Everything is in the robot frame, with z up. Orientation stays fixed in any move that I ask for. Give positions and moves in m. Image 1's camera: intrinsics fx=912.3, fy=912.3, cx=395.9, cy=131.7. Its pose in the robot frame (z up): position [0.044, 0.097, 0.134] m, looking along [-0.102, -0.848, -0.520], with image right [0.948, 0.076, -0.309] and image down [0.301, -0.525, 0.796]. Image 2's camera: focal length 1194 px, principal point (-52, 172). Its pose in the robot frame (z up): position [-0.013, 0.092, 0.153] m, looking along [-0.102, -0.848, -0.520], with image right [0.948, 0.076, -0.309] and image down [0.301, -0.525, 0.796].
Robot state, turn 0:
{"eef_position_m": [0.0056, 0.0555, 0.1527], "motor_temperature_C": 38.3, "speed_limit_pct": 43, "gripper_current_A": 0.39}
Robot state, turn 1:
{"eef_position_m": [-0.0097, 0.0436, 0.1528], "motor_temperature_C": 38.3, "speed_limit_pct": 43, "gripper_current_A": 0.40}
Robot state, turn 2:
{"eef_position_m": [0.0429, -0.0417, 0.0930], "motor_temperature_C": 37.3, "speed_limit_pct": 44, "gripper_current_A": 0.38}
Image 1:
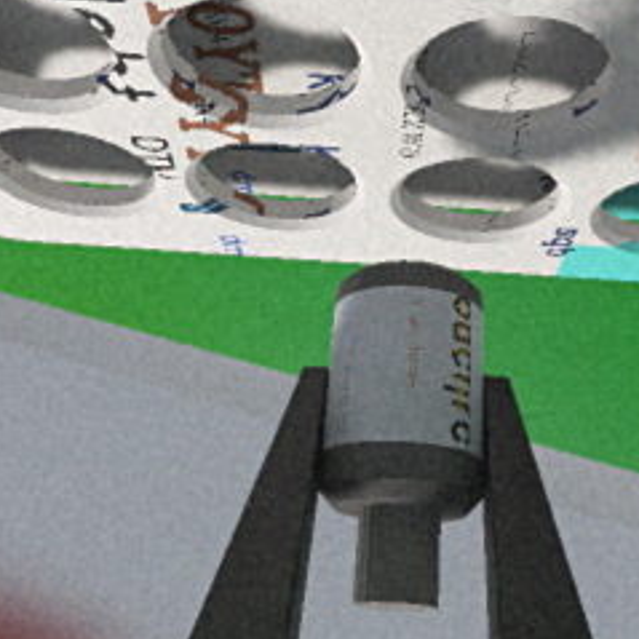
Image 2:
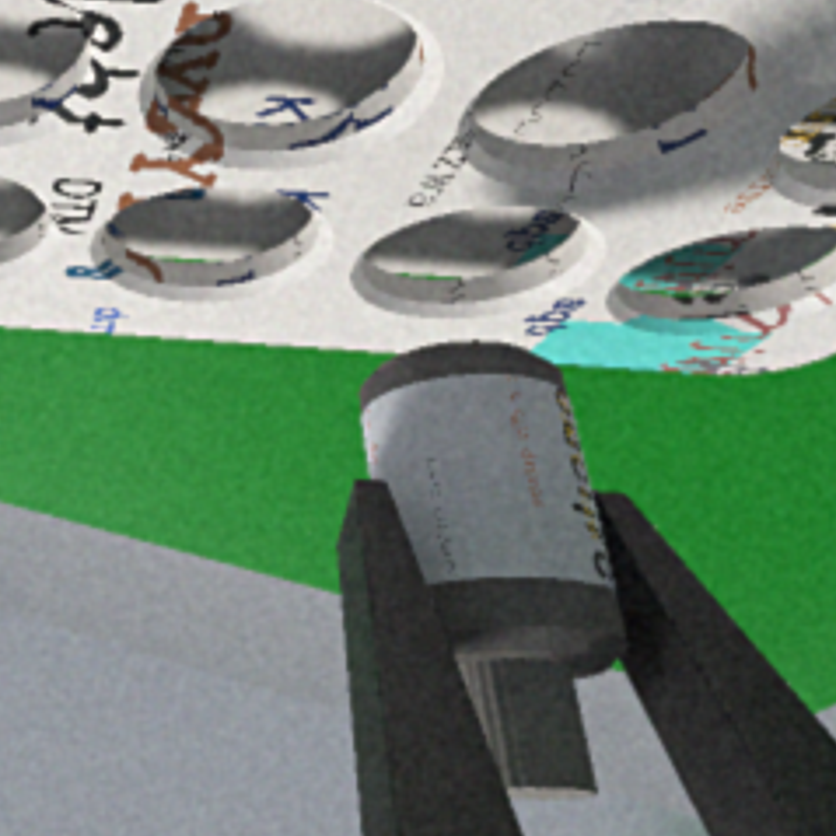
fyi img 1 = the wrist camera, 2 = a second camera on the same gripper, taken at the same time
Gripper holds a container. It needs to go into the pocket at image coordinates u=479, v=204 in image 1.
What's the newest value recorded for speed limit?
44%
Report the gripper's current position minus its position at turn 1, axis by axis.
[0.0526, -0.0853, -0.0598]
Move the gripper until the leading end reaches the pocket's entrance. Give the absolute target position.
[0.0498, -0.0565, 0.0669]
